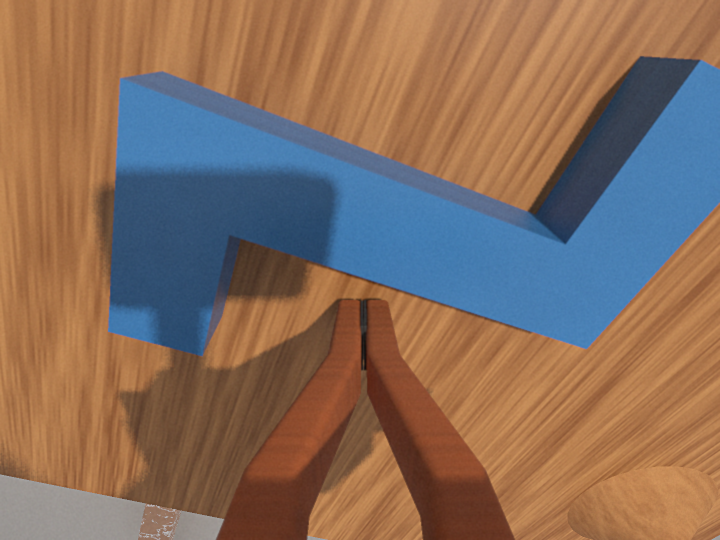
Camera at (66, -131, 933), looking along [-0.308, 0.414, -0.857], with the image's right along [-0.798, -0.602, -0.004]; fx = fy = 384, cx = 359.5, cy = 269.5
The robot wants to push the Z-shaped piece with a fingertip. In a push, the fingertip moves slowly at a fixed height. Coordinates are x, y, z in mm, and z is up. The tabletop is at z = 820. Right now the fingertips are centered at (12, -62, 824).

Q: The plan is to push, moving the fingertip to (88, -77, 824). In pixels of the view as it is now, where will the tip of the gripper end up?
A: (185, 160)

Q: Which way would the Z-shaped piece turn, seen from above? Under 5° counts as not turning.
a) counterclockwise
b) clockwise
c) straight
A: b
